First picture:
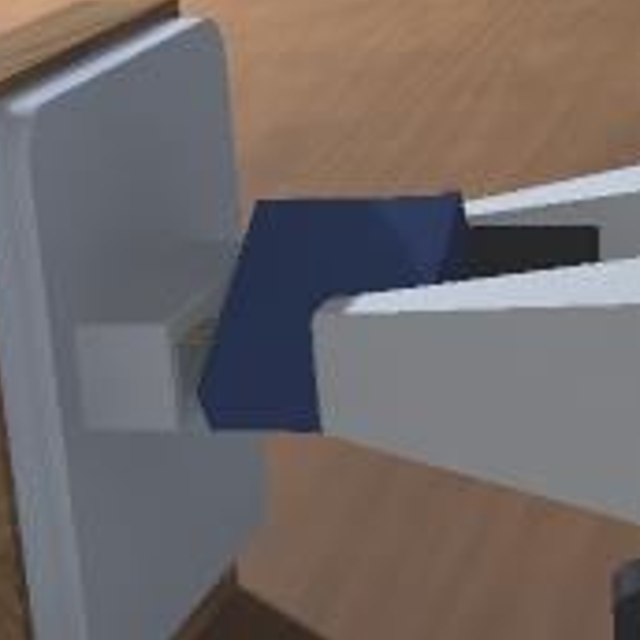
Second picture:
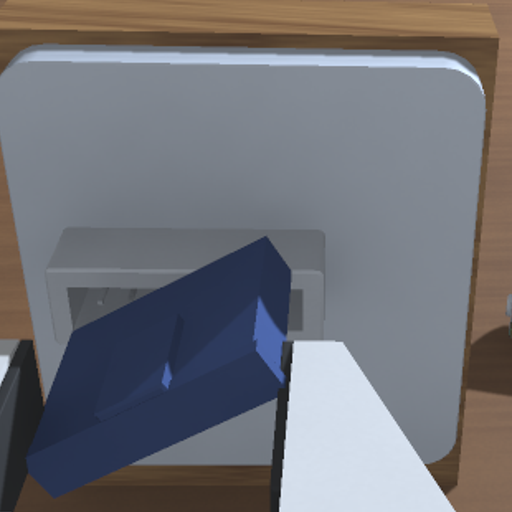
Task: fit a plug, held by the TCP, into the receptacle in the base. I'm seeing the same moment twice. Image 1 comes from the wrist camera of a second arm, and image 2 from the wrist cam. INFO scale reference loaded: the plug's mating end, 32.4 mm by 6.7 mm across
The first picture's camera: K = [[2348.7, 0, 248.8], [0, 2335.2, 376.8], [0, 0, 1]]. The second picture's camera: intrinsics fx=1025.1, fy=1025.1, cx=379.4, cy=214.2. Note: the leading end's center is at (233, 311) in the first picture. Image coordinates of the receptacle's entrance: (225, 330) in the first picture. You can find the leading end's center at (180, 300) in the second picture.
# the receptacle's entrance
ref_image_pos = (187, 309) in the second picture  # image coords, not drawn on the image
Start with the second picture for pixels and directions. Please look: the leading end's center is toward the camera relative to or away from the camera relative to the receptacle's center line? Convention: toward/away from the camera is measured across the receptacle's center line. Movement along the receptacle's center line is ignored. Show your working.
The second picture: leading end at (180, 300), receptacle at (187, 309)
The first picture: leading end at (233, 311), receptacle at (225, 330)
Let g be the gap along the axis, d the offset away from the second picture's camera, and s the offset to the right in the second picture
s ≈ -1.1 mm
In the second picture it looks -1.1 mm out along the axis: 0.6 g + 0.8 d + 0.01 s = -1.1
In the first picture it looks 0.9 mm out along the axis: 0.94 g + 0.02 d + 0.33 s = 0.9
Solving: g = 1.4 mm, d = -2.4 mm
Answer: toward
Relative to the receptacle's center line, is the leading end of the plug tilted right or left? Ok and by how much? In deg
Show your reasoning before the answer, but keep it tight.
Leading end at (180, 300)
20 mm back along its center line: (158, 394)
If it were straight, that would be at (158, 394)
The difference has a component of 0.0 px left
At about 8.2 px/mm, that's 0.0 / 8.2 = 0.0 mm
Its back end leans asin(0.0 / 20) = 0° that way
Answer: 0°
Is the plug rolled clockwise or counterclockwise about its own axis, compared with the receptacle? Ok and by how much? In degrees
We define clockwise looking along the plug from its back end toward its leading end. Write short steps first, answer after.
Across its leading end, its midline runs from (86, 346) to (279, 252)
Matched to the receptacle, that would run from (64, 299) to (296, 301)
So it's rolled about 30° counterclockwise
Answer: counterclockwise, 30°
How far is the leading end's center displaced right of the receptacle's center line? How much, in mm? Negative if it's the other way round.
-1.1
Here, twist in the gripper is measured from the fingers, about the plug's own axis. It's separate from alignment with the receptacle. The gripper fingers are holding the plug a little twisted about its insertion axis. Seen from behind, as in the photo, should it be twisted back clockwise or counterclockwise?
Clockwise
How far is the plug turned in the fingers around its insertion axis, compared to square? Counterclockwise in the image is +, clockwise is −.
30°
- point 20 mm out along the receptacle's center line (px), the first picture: (383, 330)
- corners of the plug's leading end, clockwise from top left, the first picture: (255, 199), (268, 237), (209, 430), (194, 393)
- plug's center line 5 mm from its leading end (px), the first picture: (272, 311)
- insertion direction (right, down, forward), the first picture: [-0.95, -0.01, 0.32]
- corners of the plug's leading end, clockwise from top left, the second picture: (72, 330), (266, 234), (292, 270), (100, 362)
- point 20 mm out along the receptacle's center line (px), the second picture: (166, 402)
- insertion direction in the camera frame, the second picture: [-0.03, -0.51, 0.86]
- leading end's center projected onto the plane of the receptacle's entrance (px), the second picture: (182, 294)
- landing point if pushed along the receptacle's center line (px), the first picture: (222, 311)
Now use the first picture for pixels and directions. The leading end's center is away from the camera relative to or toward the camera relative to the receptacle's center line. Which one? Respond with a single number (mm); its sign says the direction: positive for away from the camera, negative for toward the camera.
-1.2
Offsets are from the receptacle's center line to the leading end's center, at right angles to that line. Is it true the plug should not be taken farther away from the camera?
No
